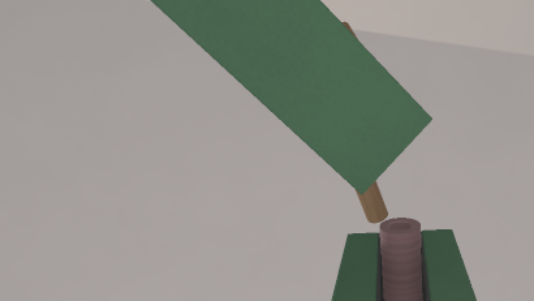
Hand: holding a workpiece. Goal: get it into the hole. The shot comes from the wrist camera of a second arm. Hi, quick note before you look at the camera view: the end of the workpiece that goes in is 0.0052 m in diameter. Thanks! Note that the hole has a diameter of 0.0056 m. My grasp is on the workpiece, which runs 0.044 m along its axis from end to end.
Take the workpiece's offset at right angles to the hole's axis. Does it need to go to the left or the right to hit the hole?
right

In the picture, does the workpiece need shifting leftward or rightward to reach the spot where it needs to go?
It needs shifting rightward.

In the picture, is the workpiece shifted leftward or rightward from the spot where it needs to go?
It's shifted leftward.

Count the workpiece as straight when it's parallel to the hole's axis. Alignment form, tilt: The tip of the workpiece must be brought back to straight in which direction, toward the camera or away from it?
The tip must be brought back 15° toward the camera.

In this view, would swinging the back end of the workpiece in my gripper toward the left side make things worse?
Yes

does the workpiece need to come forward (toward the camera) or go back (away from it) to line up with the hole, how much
back, 3 mm
